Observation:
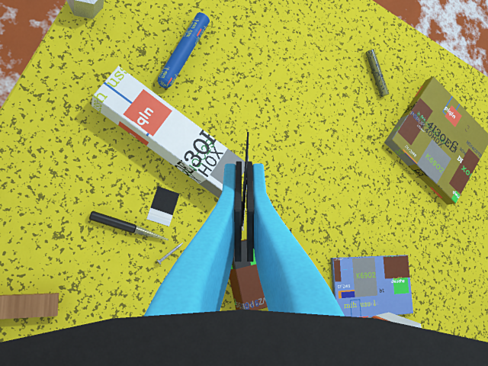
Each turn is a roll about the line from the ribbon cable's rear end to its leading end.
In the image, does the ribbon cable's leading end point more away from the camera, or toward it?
Away
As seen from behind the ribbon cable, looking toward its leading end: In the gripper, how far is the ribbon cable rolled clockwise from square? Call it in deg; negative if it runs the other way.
4
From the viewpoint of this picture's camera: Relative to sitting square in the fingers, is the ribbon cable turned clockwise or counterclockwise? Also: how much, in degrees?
4° clockwise
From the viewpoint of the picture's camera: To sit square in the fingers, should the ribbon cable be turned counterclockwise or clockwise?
Counterclockwise
